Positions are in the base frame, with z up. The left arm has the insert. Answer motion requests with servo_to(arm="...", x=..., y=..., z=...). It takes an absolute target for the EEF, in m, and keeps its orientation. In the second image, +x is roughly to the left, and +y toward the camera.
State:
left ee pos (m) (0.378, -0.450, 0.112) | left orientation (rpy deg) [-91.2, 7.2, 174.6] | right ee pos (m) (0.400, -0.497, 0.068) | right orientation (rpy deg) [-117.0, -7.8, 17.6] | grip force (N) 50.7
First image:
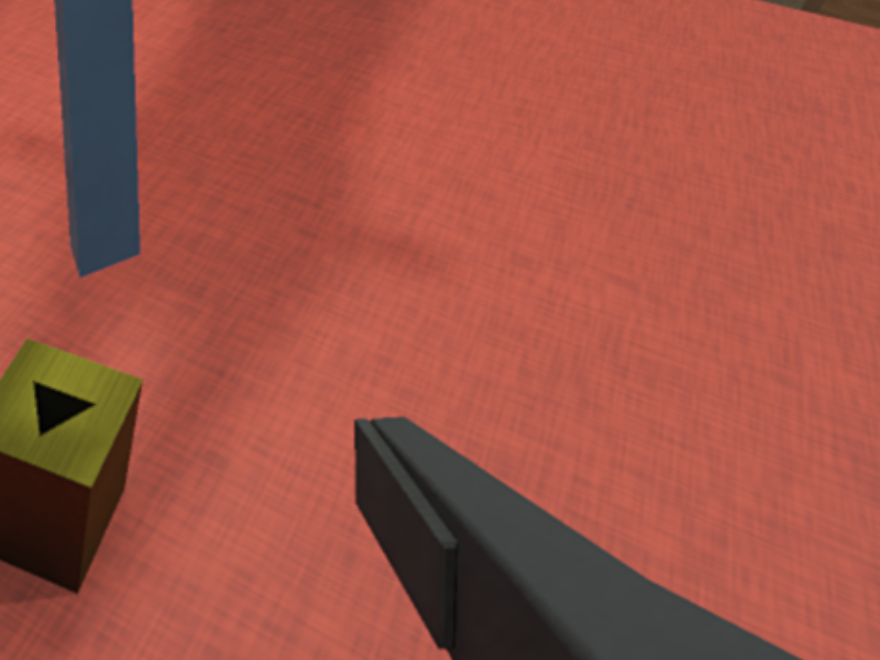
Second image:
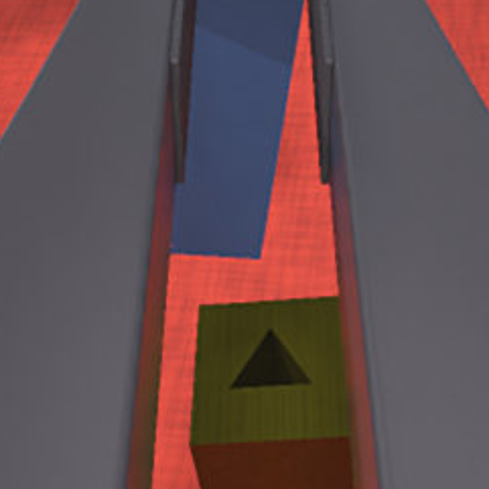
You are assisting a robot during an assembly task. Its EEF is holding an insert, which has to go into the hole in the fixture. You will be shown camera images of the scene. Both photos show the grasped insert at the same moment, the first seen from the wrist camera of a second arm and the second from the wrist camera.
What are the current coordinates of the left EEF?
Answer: (0.378, -0.450, 0.112)
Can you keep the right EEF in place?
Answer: servo_to(arm="right", x=0.400, y=-0.497, z=0.068)
